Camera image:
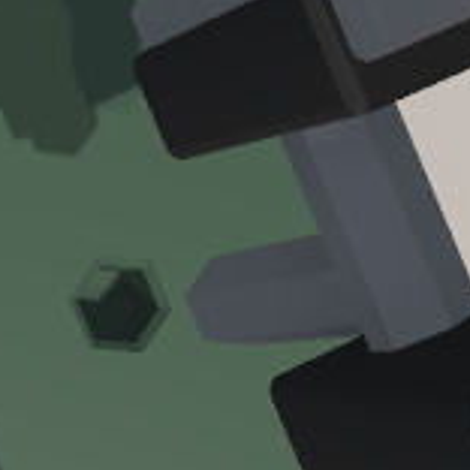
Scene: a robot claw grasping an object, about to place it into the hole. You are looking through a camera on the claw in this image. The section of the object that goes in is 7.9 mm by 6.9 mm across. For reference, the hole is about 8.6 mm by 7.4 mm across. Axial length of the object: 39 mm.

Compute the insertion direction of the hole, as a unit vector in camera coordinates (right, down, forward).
[-0.29, 0.02, 0.96]

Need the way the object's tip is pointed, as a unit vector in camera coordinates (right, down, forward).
[-0.29, 0.05, 0.95]

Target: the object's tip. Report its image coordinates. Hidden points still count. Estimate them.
(228, 301)

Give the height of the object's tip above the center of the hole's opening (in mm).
33.8 mm

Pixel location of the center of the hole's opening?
(120, 303)

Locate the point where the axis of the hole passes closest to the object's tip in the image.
(235, 295)

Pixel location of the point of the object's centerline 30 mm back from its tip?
(372, 279)

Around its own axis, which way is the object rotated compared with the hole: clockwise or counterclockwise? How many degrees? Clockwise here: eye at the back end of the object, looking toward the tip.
clockwise, 1°

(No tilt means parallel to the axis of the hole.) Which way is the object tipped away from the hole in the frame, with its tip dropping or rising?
dropping

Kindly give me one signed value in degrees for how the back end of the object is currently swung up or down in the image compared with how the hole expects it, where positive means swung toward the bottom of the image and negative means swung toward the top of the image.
-2°

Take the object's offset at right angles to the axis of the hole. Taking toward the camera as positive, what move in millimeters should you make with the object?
-0.7 mm

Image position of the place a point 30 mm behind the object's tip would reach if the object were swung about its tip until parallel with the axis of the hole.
(373, 292)
